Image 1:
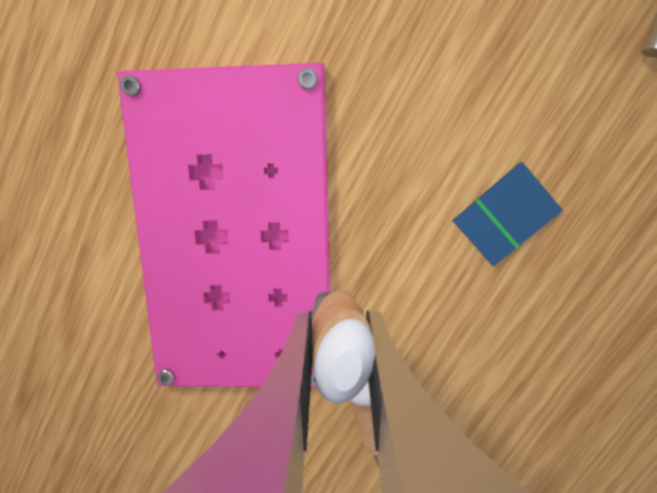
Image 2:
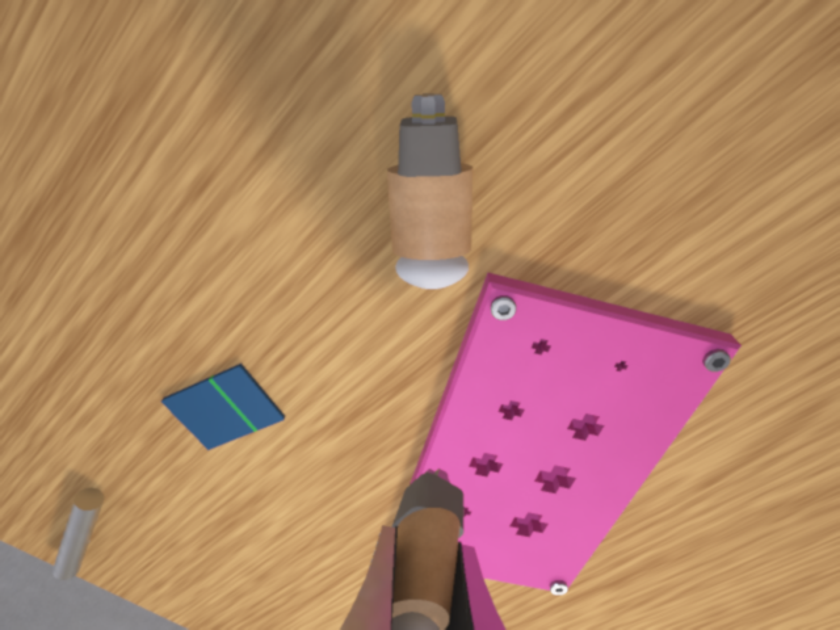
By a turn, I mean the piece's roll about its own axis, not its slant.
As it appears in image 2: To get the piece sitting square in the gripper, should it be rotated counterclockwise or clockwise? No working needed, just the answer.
counterclockwise
